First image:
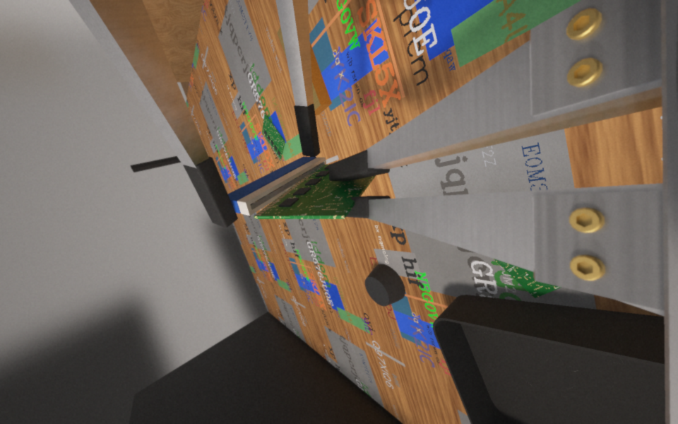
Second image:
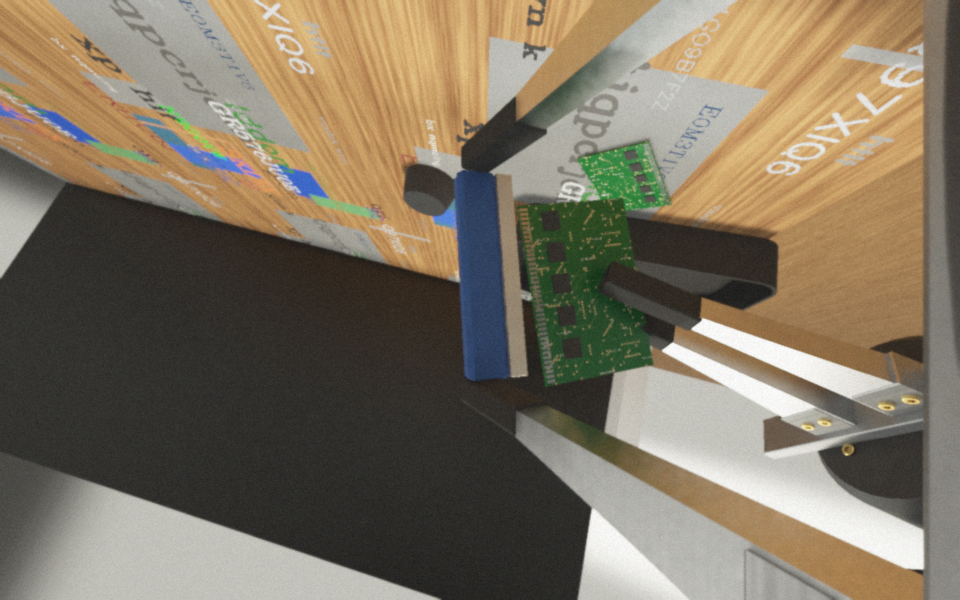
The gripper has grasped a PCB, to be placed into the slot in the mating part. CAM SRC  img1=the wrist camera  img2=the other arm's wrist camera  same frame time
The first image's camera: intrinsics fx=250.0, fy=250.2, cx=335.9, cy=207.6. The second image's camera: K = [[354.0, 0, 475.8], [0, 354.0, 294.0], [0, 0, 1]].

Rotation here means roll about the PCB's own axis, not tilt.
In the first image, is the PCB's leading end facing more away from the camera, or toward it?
away

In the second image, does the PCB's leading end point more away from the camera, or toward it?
toward

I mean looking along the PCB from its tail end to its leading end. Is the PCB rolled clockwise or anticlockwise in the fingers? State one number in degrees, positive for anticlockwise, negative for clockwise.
27
